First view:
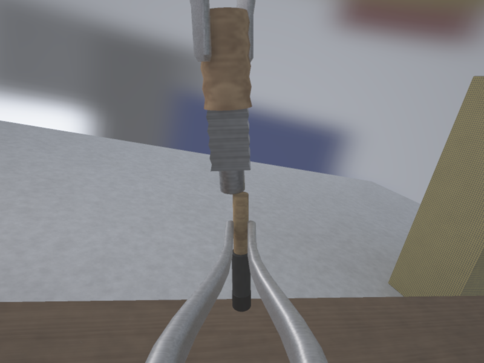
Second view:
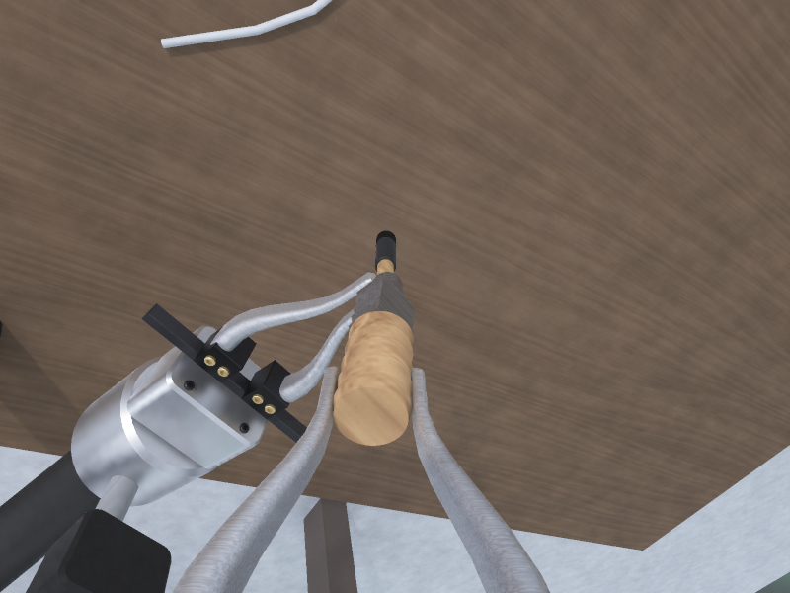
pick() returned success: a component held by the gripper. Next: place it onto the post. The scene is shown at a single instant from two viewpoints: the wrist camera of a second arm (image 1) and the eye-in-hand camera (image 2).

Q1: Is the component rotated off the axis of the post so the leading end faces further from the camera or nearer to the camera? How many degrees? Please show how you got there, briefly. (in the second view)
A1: If it were straight, the component would be seen about 27° from end-on
It's seen about 27° from end-on
Its tail end leans 27 - 27 = 0°
Answer: 0 degrees

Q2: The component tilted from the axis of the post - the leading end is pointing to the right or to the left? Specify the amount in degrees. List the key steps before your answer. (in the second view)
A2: Leading end at [387, 285]
50 mm back along its center line: [377, 363]
If it were straight, that would be at [386, 363]
The difference has a component of 8.8 px to the left
At about 3.46 px/mm, that's 8.8 / 3.46 = 2.5 mm
Its tail end leans asin(2.5 / 50) = 3° that way, so its leading end points to the right
Answer: right, 3 degrees

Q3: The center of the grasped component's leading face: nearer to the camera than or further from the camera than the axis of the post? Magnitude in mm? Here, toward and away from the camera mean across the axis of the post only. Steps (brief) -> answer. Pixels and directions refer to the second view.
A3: The second view: leading end at [387, 285], post at [384, 298]
The first view: leading end at [232, 189], post at [240, 194]
Let g be the gap along the axis, d the offset away from the second view's camera, and s the offset to the right in the second view
s ≈ 1.0 mm
In the second view it looks -4.9 mm out along the axis: 0.47 g + 0.88 d = -4.9
In the first view it looks 2.1 mm out along the axis: 0.93 g - 0.24 d + 0.26 s = 2.1
Solving: g = 0.5 mm, d = -5.8 mm
Answer: nearer, 5.8 mm

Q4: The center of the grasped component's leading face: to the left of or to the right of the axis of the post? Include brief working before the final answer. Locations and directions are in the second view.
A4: Leading end at [387, 285], post at [384, 298]
Gap along the axis ≈ 0.4 mm
Pushed straight on, it lands at [387, 284]
Its miss has a component of 2.6 px to the right
Scale that way ≈ 2.62 px/mm
Offset = 2.6 / 2.62 = 1.0 mm
Answer: right
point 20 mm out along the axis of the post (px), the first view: [240, 150]
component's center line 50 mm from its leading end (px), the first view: [226, 76]
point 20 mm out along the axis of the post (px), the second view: [384, 325]
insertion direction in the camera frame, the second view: [-0.01, -0.47, 0.88]
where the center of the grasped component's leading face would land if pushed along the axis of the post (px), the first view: [232, 190]
